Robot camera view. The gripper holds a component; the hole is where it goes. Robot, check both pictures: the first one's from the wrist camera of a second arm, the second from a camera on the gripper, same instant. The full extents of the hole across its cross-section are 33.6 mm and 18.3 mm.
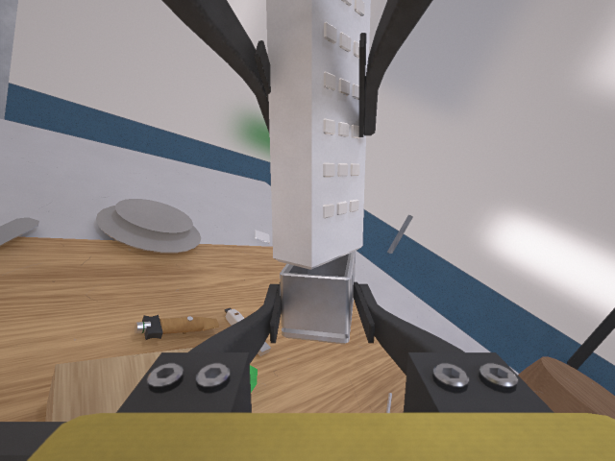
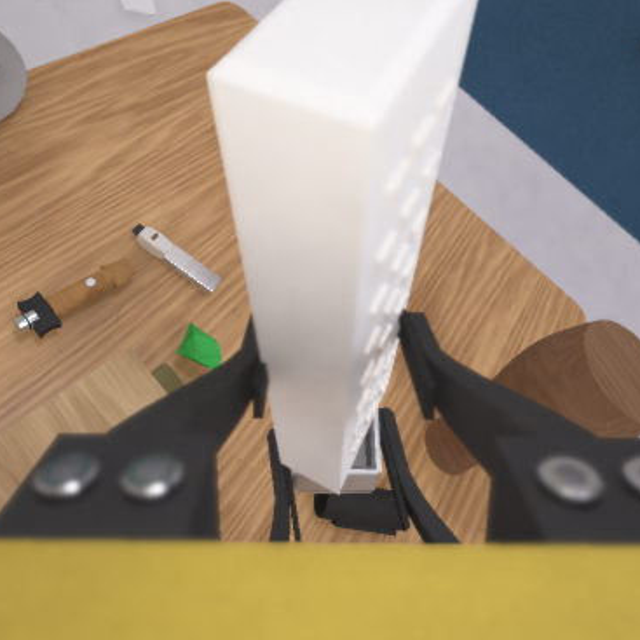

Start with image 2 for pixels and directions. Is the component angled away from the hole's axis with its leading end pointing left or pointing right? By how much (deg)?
right, 0.7 degrees
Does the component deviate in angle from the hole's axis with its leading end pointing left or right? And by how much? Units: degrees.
right, 0.7 degrees
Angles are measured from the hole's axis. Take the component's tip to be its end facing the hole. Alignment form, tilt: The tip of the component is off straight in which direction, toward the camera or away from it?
The tip is off straight by 2.6° toward the camera.
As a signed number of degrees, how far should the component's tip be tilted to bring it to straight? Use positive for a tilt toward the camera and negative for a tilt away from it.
-2.6°
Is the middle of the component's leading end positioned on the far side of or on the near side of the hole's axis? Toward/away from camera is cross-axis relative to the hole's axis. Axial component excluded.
near side
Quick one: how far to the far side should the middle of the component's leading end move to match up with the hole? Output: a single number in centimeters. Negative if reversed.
0.72
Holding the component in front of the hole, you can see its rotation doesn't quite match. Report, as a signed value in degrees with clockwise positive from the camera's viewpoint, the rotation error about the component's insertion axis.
+26.8 degrees
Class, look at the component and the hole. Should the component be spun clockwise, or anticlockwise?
anticlockwise
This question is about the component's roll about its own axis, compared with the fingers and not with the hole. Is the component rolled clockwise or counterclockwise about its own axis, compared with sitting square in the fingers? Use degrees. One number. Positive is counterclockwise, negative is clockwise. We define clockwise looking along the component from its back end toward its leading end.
-26.8
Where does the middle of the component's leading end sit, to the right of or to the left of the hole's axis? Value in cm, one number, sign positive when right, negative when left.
0.11
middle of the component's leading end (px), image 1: [320, 255]
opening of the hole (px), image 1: [322, 256]
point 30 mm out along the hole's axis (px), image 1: [323, 174]
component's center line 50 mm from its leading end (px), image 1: [321, 101]
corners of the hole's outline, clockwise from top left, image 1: [307, 242], [350, 244], [344, 275], [287, 271]
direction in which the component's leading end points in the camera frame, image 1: [0.00, 0.98, 0.20]
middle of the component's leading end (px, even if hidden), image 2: [337, 422]
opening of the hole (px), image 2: [335, 398]
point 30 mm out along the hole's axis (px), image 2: [338, 353]
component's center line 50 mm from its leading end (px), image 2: [342, 329]
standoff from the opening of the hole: 0.29 cm
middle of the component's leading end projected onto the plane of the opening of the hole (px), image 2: [336, 426]
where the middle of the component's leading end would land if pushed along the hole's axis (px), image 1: [320, 263]
